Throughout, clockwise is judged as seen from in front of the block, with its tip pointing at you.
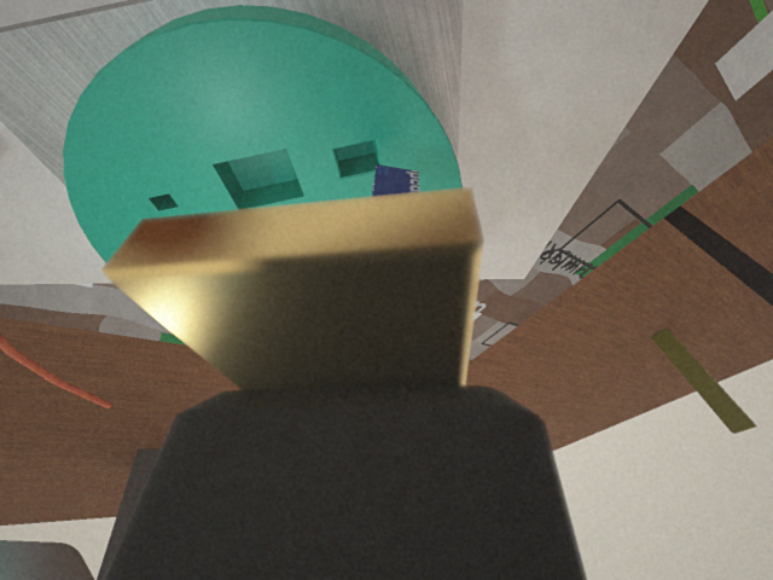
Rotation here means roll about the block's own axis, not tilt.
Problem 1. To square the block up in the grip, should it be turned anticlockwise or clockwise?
clockwise
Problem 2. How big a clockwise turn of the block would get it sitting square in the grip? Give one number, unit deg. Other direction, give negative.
17
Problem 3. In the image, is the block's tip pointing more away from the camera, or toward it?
away
